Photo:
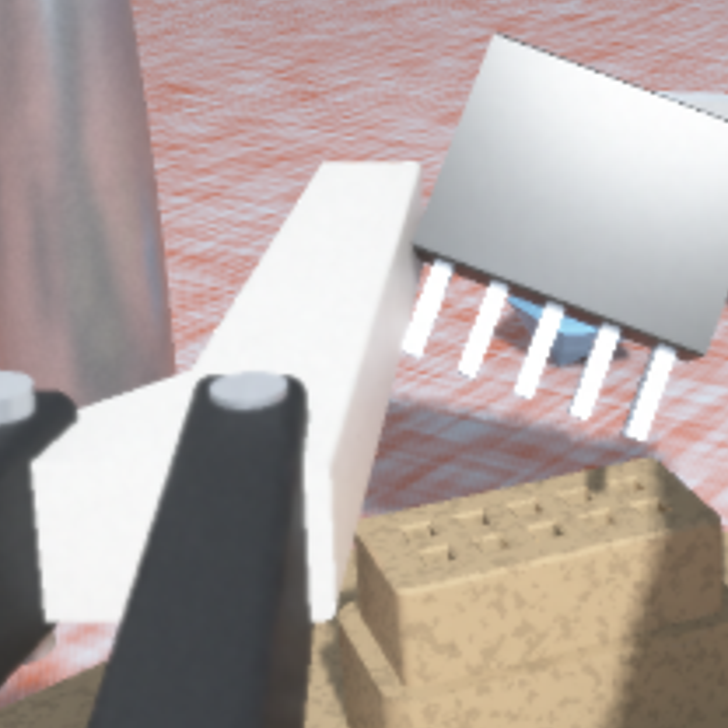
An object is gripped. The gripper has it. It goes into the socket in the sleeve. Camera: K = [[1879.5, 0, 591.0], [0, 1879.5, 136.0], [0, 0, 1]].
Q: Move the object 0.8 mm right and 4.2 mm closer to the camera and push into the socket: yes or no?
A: No. That move goes the wrong way. Swing the object's top 24° left and 25° closer to the camera, pivoting on its lower end. Twist it 23° counterclockwise, as seen from its top. Shift the object 0.8 mm right and 4.2 mm farther from the camera. Then slide it straight in.
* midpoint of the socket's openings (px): (536, 518)
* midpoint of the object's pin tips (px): (521, 396)
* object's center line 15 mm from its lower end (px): (582, 233)
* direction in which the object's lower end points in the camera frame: [-0.35, 0.92, -0.17]
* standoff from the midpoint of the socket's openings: 13.7 mm
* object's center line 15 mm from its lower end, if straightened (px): (512, 229)
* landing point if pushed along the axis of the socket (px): (529, 540)
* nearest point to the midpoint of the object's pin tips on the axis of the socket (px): (529, 376)
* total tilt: 34°
